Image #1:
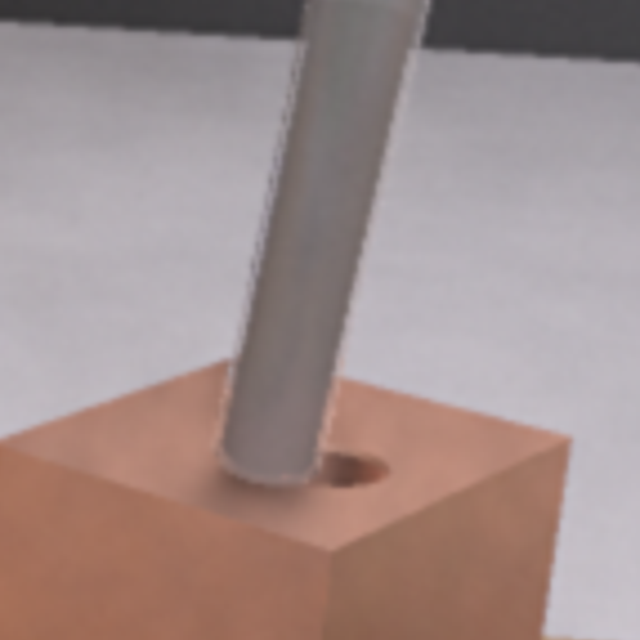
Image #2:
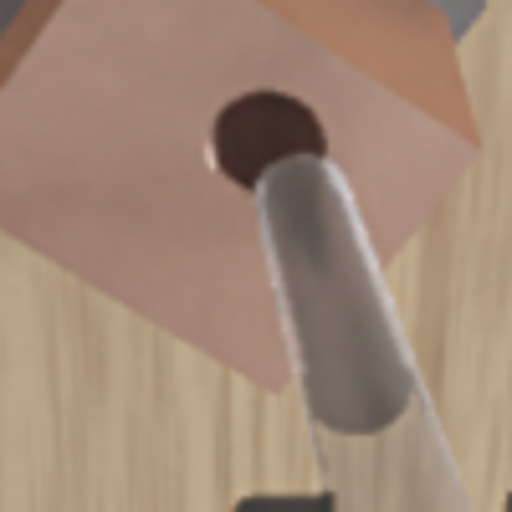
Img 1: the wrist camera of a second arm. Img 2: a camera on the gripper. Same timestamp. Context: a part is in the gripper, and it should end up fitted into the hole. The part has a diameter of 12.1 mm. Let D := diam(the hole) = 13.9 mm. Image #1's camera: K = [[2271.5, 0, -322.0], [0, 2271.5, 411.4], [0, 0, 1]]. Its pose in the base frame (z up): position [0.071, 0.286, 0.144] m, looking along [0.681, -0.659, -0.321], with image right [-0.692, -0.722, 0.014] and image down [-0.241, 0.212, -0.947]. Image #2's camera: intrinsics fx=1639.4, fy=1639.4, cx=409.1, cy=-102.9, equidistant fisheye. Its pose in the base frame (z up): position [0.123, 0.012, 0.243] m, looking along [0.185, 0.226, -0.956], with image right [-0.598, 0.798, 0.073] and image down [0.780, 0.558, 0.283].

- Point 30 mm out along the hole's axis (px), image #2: (264, 261)

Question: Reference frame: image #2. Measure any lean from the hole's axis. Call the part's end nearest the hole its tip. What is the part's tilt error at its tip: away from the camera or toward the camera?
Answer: The tip is off by 5° away from the camera.

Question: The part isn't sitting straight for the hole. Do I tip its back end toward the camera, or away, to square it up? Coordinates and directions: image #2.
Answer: Away

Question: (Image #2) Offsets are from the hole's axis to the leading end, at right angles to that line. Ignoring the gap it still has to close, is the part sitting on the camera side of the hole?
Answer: No

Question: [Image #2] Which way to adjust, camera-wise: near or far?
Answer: Near.
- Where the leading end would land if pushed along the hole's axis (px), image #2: (301, 193)
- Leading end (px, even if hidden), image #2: (301, 196)
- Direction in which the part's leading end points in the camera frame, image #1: [-0.09, 0.90, 0.42]
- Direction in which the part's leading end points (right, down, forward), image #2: [-0.17, -0.19, 0.97]

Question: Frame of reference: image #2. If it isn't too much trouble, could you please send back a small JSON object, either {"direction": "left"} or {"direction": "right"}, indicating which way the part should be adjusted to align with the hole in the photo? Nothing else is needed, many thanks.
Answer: {"direction": "left"}

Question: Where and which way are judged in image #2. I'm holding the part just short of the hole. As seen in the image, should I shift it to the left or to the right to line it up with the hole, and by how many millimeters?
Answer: To the left, 4.4 mm

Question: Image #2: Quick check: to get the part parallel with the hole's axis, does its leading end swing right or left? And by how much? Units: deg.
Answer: Right, 6 degrees
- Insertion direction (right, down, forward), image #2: [-0.07, -0.28, 0.96]
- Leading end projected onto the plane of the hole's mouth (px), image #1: (263, 471)
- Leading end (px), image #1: (264, 464)
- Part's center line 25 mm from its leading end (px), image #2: (325, 276)
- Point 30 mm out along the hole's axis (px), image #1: (349, 209)
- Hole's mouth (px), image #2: (266, 145)
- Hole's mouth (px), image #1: (321, 463)

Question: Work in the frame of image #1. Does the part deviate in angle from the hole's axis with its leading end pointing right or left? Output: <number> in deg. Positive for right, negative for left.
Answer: -6

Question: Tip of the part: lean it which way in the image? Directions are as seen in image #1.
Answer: Right
